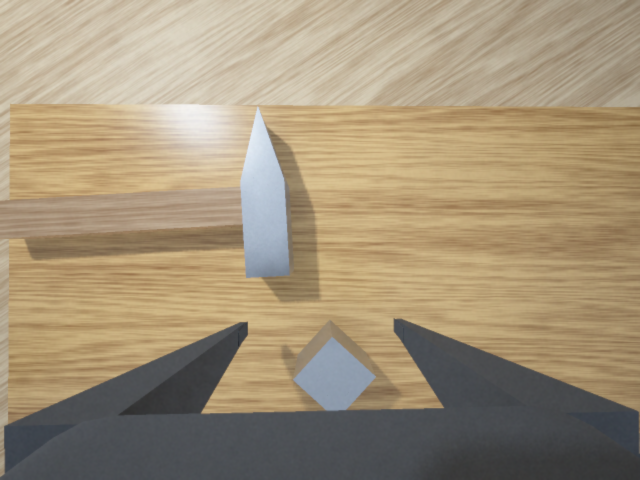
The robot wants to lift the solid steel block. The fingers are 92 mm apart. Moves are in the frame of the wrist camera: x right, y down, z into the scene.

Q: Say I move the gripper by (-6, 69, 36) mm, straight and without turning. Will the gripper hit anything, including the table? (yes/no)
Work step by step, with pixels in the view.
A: Path of the gripper's tip: (320, 326) to (313, 398)
Height above the table: 31 mm to -5 mm
After 67 mm, a finger hits the table at (375, 394).
Answer: yes

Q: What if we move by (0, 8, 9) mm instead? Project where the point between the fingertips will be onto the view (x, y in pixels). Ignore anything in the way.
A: (320, 334)

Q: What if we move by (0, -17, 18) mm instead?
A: (320, 293)

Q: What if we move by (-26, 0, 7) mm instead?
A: (281, 323)
